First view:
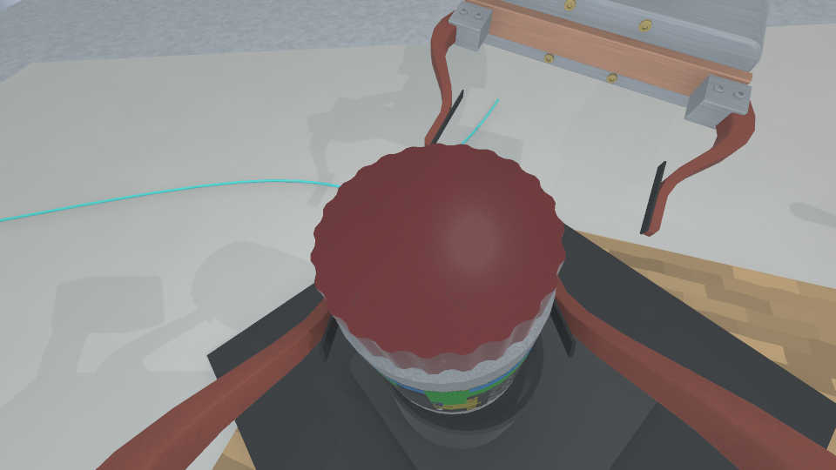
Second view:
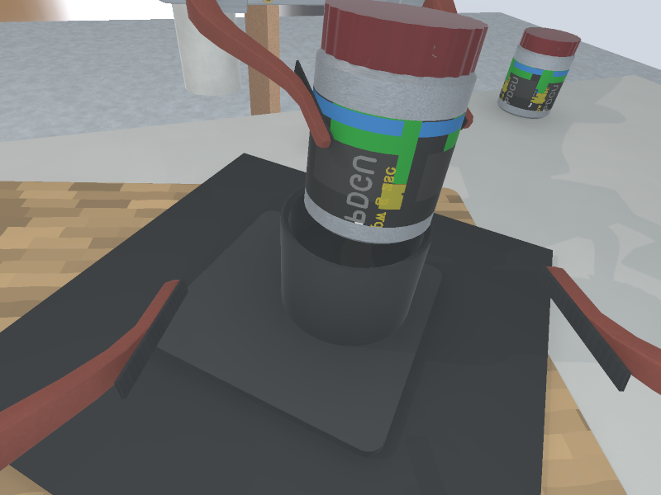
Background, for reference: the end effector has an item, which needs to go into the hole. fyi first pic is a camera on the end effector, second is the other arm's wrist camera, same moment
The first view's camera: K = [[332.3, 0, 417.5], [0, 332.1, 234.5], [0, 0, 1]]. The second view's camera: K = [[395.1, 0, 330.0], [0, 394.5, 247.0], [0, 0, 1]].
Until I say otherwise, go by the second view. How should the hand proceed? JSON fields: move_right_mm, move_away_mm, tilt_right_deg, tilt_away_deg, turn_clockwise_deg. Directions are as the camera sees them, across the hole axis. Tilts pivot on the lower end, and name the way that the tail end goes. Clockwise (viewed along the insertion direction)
{"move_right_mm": -3.5, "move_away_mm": -2.1, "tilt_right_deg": -1, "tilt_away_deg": -5, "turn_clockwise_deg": 0}
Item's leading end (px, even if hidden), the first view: (449, 335)
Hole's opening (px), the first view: (460, 339)
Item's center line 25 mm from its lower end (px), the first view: (445, 311)
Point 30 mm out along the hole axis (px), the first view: (465, 303)
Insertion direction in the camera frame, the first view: [0.06, 0.60, 0.79]
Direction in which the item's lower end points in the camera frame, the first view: [0.13, 0.55, 0.82]
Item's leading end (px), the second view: (367, 208)
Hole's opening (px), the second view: (357, 216)
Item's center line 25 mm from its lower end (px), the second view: (378, 150)
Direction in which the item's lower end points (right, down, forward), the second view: [-0.11, 0.79, 0.60]
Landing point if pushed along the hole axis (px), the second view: (366, 214)
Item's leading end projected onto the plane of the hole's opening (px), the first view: (449, 338)
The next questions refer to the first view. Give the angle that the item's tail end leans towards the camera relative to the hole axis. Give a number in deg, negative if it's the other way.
4
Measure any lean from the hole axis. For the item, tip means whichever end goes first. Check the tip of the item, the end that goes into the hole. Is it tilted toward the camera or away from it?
Away from it
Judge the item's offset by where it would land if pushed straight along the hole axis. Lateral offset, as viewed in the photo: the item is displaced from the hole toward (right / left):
Left
